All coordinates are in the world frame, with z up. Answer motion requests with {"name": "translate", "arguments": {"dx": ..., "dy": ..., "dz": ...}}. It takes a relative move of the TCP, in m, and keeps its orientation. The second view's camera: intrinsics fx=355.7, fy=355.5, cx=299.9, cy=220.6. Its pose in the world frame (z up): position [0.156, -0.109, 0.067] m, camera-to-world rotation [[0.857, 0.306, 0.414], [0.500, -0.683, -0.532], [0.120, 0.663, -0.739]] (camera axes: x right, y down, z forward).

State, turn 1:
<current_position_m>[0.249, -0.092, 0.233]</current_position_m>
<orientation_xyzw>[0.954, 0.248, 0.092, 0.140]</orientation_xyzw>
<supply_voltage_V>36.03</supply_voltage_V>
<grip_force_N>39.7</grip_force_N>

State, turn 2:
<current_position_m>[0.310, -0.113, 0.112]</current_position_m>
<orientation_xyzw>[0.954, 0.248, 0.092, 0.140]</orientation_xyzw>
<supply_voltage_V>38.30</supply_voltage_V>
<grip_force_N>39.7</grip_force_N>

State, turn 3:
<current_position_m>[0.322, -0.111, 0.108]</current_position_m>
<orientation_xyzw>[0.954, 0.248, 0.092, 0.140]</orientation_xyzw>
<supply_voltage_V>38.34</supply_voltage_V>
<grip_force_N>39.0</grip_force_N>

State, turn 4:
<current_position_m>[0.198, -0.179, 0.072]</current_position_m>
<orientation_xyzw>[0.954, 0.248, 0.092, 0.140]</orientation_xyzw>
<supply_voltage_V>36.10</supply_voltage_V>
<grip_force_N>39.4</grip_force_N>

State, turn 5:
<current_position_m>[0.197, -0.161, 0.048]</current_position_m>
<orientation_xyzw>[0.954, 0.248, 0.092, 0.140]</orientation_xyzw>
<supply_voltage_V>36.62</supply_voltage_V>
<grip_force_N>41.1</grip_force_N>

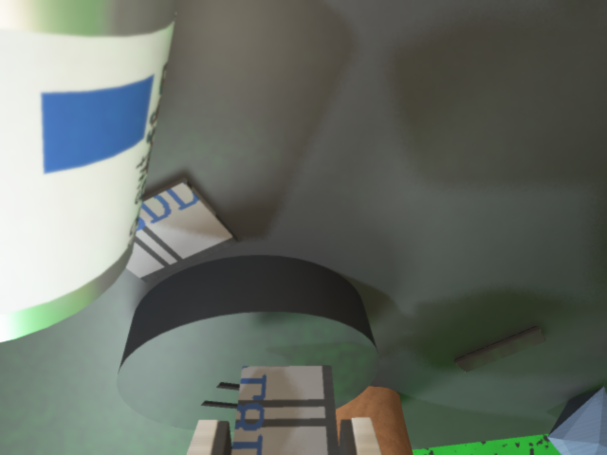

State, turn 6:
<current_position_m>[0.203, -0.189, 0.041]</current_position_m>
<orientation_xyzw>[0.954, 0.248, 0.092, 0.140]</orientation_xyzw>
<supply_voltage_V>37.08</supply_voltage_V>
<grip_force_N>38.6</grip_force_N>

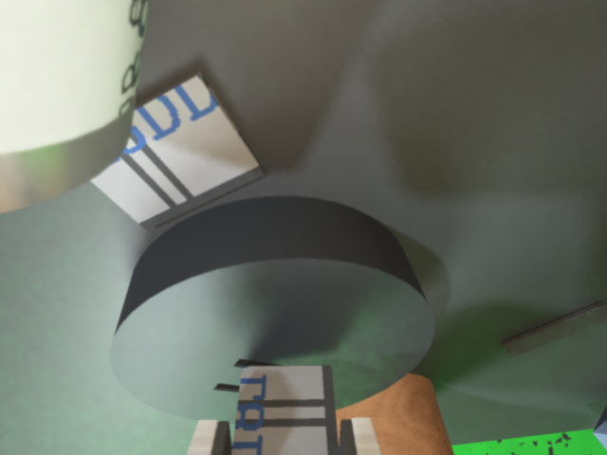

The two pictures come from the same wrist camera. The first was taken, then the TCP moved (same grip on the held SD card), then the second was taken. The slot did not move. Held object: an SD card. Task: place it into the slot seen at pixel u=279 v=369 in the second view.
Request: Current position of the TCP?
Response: [0.203, -0.189, 0.041]

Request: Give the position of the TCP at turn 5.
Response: [0.197, -0.161, 0.048]

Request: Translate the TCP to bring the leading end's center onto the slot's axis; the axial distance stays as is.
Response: {"name": "translate", "arguments": {"dx": 0.000, "dy": -0.004, "dz": 0.000}}

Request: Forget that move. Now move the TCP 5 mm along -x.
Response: {"name": "translate", "arguments": {"dx": -0.005, "dy": 0.000, "dz": 0.000}}

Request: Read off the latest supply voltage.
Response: 37.08 V
